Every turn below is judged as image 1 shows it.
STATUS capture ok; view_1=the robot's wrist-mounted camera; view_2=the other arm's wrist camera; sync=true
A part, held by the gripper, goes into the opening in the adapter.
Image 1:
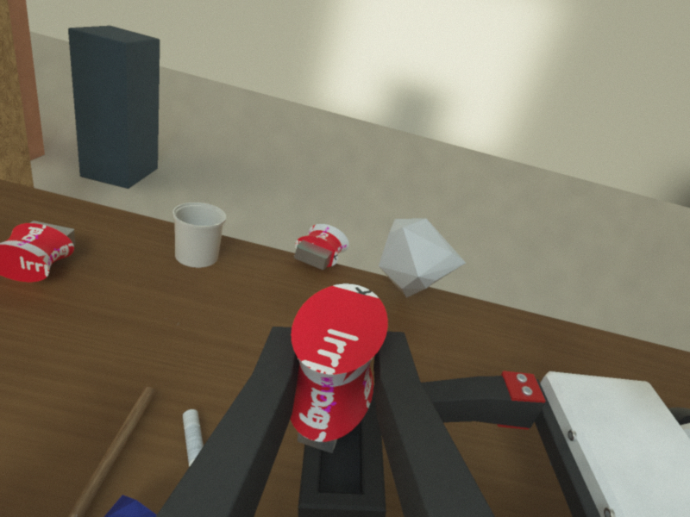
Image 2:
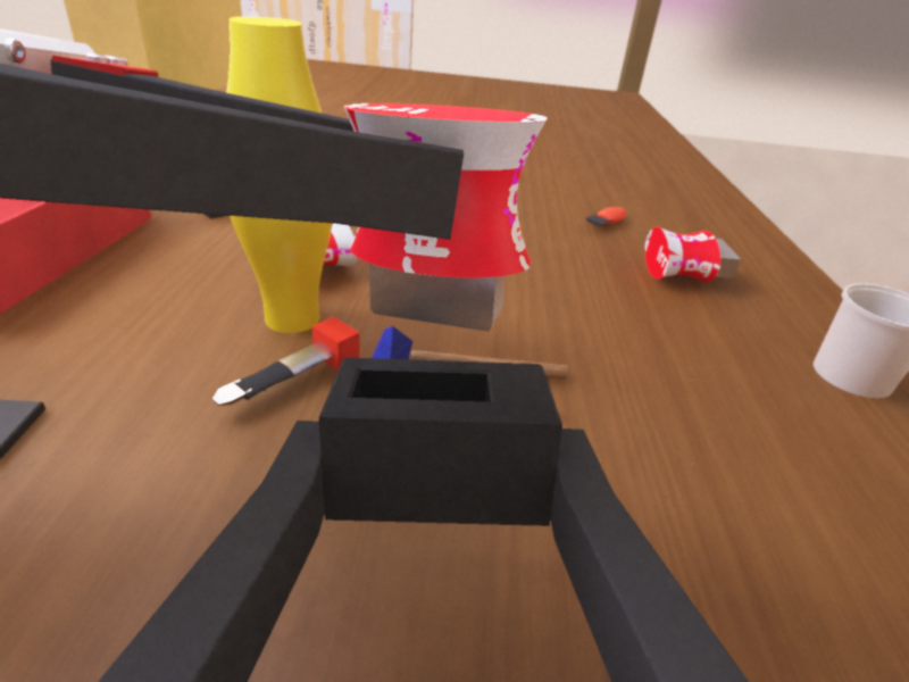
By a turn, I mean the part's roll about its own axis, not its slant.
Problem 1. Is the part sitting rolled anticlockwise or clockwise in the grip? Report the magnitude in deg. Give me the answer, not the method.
15.2 degrees clockwise
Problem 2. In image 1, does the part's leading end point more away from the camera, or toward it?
Away
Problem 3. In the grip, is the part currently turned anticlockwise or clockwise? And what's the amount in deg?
15.2 degrees clockwise
